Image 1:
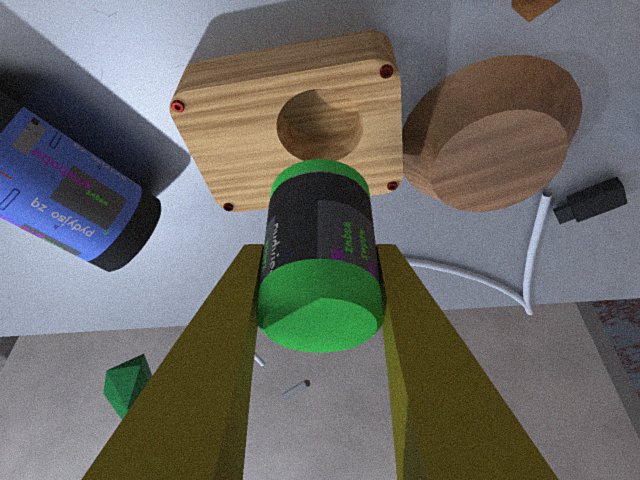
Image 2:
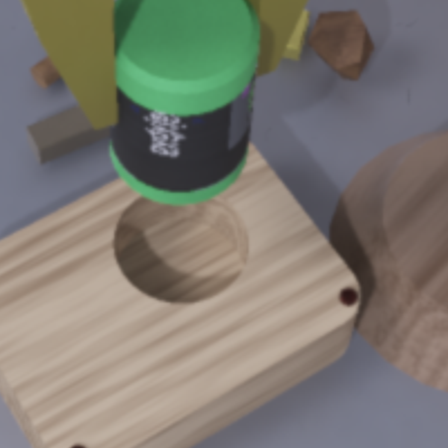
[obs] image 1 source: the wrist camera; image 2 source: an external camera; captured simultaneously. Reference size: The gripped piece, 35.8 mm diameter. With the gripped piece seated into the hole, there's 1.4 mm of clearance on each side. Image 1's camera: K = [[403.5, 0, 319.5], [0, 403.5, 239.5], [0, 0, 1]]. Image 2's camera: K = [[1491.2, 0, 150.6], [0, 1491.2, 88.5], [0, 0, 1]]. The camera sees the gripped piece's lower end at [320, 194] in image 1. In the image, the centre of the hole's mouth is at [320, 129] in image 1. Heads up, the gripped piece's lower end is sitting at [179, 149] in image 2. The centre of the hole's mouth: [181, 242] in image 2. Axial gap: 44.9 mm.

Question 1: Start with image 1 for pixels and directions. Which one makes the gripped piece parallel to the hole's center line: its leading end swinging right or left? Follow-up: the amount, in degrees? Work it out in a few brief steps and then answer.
Leading end at [320, 194]
50 mm back along its center line: [320, 316]
If it were straight, that would be at [320, 316]
The difference has a component of 0.0 px left
At about 3.51 px/mm, that's 0.0 / 3.51 = 0.0 mm
Its rear end leans asin(0.0 / 50) = 0° that way
So: 0°
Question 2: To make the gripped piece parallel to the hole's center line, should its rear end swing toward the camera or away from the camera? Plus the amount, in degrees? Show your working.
If it were straight, the gripped piece would be seen about 44° from end-on
It's seen about 44° from end-on
Its rear end leans 44 - 44 = 0°
So: 0°
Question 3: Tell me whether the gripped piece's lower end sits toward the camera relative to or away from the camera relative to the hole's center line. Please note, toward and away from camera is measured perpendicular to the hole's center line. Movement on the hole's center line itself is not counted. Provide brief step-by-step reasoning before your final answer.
Image 1: leading end at [320, 194], hole at [320, 129]
Image 2: leading end at [179, 149], hole at [181, 242]
Let g be the gap along the axis, d the offset away from image 1's camera, and s the offset to the right in image 1
s ≈ 0.0 mm
In image 1 it looks 22.9 mm out along the axis: 0.57 g + 0.82 d = 22.9
In image 2 it looks 24.1 mm out along the axis: 0.48 g - 0.8 d + 0.36 s = 24.1
Solving: g = 44.8 mm, d = -3.2 mm
So: toward
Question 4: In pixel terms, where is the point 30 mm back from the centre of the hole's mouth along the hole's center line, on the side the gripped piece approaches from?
[320, 174]
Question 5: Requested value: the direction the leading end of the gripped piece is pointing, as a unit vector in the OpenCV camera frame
[0.00, -0.77, 0.64]
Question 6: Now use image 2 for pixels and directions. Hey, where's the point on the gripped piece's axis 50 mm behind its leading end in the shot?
[182, 34]
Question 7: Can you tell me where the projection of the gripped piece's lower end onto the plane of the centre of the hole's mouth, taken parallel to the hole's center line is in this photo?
[176, 233]
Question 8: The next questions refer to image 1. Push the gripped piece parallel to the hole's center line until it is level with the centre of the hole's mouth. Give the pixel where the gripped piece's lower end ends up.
[320, 122]
